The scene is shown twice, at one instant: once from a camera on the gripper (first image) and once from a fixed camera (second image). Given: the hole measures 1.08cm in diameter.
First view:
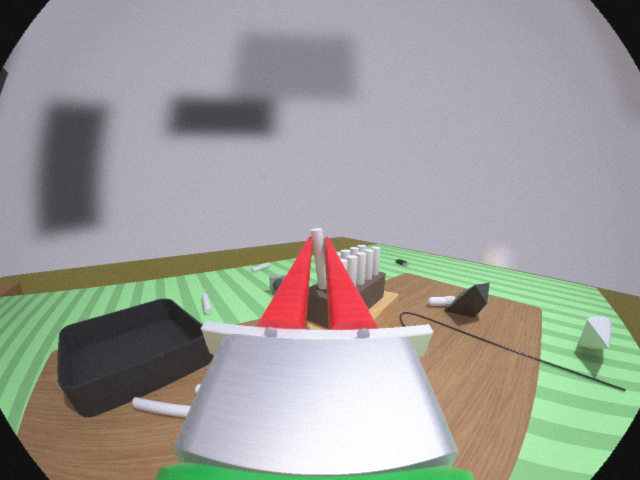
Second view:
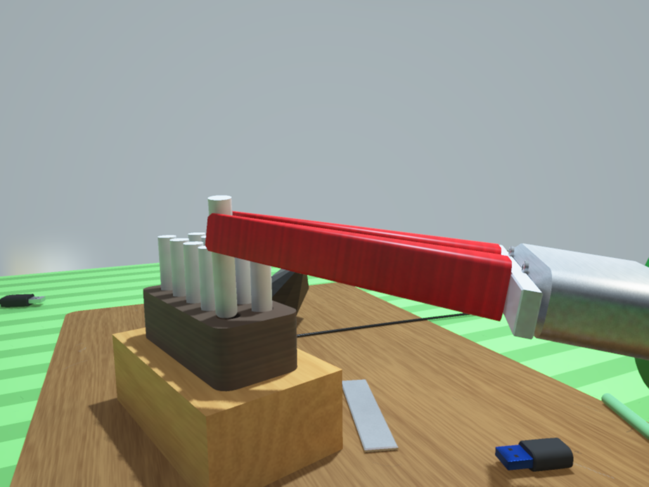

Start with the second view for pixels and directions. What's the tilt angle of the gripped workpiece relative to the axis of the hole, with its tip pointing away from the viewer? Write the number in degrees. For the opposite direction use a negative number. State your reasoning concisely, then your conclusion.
If it were straight, the gripped workpiece would be seen about 74° from end-on
It's seen about 65° from end-on
Its rear end leans 74 - 65 = 9° toward the viewer, so its tip points away from the viewer
=> +9

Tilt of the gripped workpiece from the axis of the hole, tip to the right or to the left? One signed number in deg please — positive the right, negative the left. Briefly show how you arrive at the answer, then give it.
Tip at [226, 313]
50 mm back along its center line: [220, 208]
If it were straight, that would be at [222, 206]
The difference has a component of 1.9 px to the left
At about 2.31 px/mm, that's 1.9 / 2.31 = 0.8 mm
Its rear end leans asin(0.8 / 50) = 1° that way, so its tip points to the right
=> +1
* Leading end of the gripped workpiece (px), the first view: [323, 287]
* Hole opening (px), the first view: [323, 288]
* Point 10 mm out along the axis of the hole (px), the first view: [324, 278]
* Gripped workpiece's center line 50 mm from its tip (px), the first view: [317, 234]
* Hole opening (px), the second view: [228, 315]
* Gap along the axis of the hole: 0.8 mm
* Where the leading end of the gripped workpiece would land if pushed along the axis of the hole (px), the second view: [226, 315]
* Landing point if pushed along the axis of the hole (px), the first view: [323, 288]

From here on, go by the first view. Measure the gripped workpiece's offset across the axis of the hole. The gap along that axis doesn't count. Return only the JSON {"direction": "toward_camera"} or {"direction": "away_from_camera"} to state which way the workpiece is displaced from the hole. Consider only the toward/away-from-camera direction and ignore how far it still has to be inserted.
{"direction": "away_from_camera"}

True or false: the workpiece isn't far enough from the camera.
False
